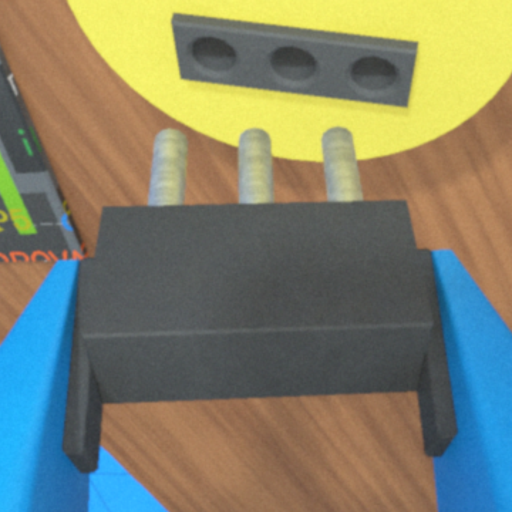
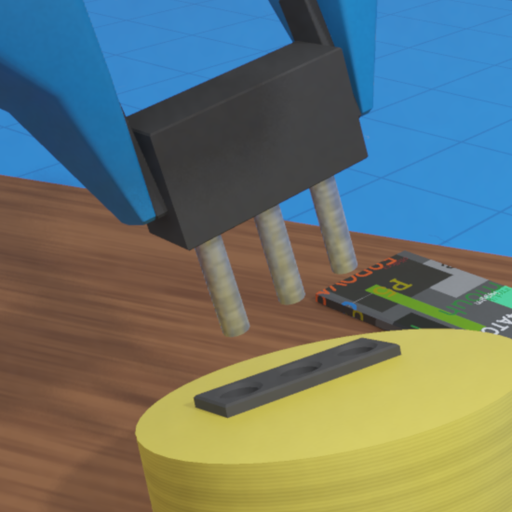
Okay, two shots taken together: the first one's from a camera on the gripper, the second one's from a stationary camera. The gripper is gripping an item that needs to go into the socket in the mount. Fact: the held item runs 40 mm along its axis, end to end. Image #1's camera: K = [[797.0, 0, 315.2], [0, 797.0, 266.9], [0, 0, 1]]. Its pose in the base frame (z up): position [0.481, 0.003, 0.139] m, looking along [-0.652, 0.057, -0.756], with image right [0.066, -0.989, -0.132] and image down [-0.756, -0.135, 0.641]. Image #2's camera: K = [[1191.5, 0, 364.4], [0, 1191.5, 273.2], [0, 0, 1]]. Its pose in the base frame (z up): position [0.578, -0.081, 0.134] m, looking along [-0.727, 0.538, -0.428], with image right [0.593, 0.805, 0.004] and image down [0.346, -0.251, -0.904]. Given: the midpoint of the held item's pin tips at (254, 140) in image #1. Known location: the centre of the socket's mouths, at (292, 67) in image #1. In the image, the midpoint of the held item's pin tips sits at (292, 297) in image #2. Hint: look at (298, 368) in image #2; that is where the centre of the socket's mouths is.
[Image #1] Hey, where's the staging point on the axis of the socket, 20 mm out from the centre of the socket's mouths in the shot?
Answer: (268, 172)

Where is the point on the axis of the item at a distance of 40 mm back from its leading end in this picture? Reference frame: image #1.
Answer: (261, 365)

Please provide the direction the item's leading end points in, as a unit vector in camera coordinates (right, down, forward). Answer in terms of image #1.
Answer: [-0.07, -0.73, 0.68]

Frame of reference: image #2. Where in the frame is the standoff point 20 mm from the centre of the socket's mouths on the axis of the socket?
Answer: (276, 256)

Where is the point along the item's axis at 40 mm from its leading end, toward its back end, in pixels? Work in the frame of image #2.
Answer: (228, 84)

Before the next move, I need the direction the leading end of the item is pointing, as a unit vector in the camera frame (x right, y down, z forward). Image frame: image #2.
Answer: [0.23, 0.86, 0.45]

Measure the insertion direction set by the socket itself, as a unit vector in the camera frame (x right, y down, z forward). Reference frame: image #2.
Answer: [0.17, 0.97, 0.19]

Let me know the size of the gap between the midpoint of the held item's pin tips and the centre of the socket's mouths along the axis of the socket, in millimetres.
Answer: 11.4 mm

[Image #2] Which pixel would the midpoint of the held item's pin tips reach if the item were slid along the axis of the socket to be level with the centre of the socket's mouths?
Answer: (304, 359)

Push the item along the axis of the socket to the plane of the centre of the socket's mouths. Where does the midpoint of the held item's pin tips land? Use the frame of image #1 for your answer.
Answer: (268, 84)

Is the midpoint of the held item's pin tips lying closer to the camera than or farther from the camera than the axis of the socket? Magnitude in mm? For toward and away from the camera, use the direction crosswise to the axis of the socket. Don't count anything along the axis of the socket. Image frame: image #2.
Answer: Farther, 5.3 mm

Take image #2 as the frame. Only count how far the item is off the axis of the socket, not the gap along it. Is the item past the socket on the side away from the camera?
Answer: Yes

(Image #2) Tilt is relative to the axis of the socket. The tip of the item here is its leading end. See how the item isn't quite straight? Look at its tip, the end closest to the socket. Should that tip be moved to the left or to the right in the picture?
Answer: Left

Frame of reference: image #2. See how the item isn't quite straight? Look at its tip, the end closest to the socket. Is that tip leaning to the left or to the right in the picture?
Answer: Right

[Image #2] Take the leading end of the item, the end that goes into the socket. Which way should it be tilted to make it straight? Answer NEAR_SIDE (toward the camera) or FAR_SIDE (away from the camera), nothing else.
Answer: NEAR_SIDE

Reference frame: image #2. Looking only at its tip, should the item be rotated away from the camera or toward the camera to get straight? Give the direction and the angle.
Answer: Toward the camera, 15°
